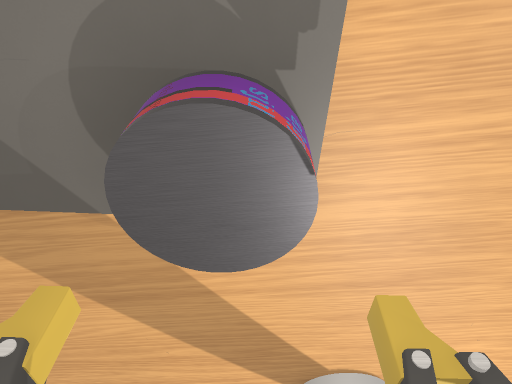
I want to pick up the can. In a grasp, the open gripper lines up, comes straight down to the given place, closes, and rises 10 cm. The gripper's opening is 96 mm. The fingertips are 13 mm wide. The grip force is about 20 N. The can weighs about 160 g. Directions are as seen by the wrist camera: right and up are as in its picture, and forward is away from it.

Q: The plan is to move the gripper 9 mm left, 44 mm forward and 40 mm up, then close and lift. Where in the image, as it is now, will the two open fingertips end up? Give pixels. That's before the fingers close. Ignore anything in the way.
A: (108, 180) and (317, 185)

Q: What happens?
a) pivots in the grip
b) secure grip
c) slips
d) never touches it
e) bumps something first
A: b
